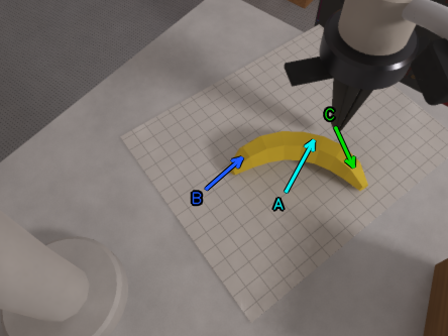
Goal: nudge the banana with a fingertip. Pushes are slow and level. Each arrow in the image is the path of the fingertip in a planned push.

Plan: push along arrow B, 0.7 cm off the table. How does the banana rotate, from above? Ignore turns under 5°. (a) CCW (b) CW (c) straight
b
